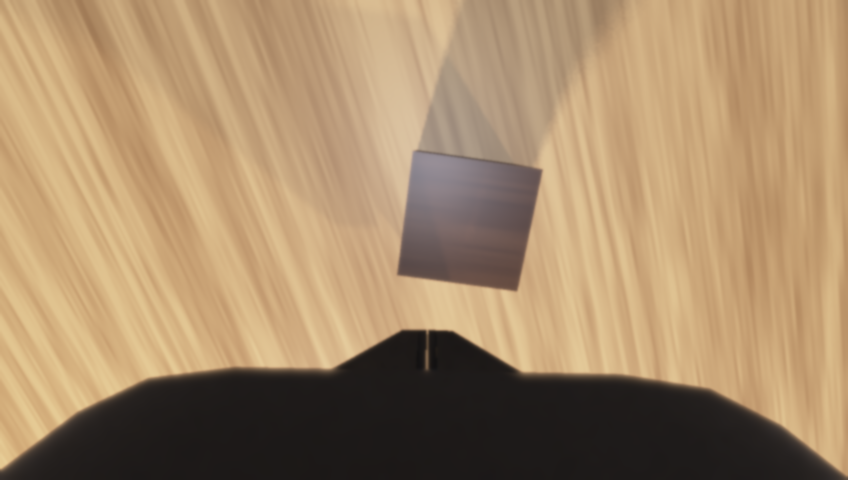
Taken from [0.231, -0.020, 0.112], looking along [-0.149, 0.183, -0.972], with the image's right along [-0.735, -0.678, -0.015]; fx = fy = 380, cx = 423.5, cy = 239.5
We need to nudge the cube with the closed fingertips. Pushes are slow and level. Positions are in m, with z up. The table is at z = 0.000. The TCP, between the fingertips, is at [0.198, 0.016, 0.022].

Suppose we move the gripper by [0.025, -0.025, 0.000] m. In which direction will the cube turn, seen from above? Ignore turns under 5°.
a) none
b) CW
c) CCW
b

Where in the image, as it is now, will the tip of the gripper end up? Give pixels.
[420, 206]

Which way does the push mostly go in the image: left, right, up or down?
up

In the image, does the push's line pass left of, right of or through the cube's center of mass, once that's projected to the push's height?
Left of it

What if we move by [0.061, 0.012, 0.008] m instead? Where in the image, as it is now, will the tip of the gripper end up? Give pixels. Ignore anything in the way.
[186, 225]
